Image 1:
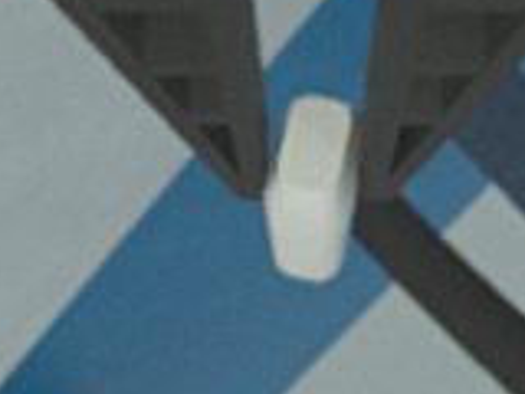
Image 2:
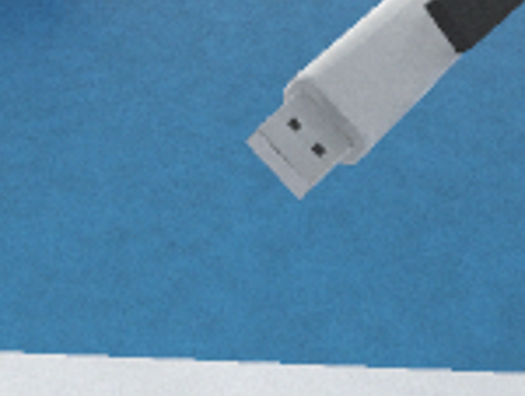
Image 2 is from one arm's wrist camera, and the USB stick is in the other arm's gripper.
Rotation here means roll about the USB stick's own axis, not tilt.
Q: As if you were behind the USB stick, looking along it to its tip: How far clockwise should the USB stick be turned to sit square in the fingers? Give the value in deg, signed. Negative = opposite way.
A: -12
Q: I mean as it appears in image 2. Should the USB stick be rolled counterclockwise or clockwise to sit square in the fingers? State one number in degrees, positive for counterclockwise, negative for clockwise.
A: -12
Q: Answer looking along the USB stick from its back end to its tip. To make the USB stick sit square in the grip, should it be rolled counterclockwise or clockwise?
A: counterclockwise
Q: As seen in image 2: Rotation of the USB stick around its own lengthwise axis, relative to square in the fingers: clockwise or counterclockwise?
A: counterclockwise
